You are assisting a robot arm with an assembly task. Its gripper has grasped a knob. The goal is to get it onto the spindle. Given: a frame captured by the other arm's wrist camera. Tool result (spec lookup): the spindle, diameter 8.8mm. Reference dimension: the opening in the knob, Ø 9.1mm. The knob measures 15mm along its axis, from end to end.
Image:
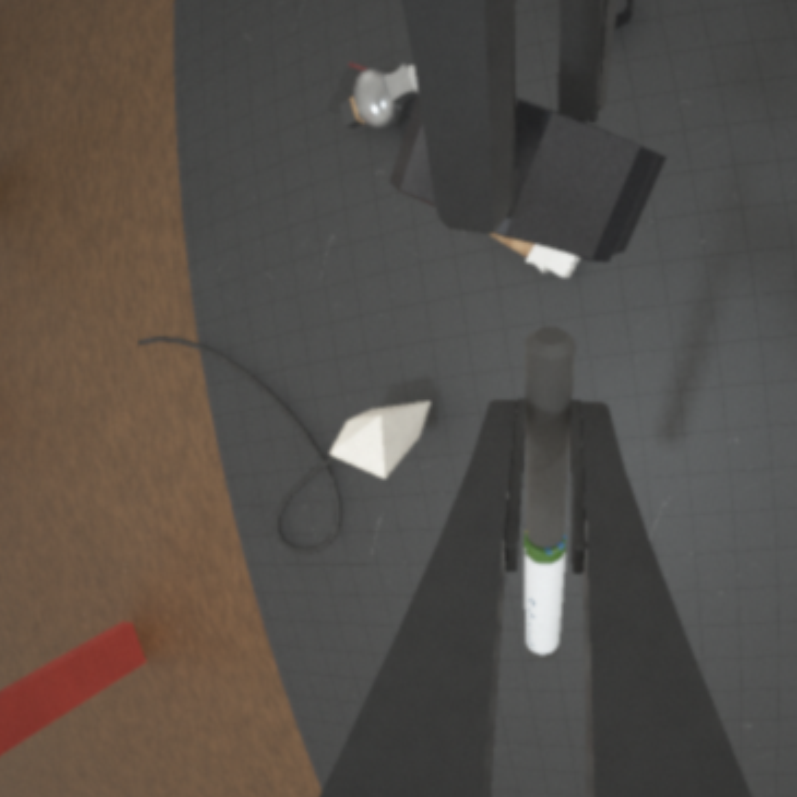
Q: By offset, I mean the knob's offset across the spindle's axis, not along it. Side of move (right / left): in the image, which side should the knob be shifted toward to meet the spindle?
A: Right
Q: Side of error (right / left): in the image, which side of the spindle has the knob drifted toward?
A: Left
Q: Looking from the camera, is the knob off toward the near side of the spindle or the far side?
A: Near side
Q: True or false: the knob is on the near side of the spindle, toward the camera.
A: True
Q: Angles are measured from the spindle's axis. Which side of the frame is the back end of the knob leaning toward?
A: Right
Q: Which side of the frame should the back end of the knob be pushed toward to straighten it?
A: Left
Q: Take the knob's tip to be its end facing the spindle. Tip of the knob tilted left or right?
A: Left
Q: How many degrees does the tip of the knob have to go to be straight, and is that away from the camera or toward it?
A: 16°, away from the camera
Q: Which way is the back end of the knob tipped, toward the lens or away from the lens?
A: Away from the lens
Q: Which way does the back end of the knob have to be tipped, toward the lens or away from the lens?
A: Toward the lens
